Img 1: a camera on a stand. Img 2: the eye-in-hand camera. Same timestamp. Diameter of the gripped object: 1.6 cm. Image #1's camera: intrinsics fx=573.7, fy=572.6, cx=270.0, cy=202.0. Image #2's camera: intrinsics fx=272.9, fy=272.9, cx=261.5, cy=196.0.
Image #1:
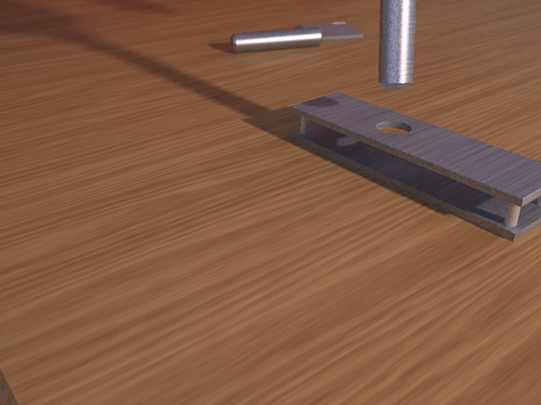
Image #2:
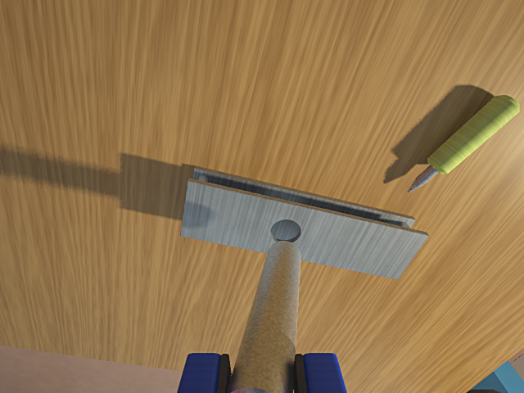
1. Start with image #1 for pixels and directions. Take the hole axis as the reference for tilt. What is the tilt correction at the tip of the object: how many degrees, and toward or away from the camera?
15.2° away from the camera
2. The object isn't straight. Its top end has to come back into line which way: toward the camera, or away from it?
toward
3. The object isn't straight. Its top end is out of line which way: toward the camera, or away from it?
away
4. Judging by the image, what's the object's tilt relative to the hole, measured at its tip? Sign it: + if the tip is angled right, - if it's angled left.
3.6°
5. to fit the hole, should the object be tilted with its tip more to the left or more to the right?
left
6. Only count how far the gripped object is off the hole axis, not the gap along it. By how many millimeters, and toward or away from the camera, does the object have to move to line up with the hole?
3 mm toward the camera.
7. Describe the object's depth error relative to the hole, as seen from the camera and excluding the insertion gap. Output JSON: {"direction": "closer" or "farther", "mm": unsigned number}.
{"direction": "farther", "mm": 3}
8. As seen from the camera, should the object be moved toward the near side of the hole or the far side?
near
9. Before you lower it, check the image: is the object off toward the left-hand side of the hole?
Yes
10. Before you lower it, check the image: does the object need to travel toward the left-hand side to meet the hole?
No
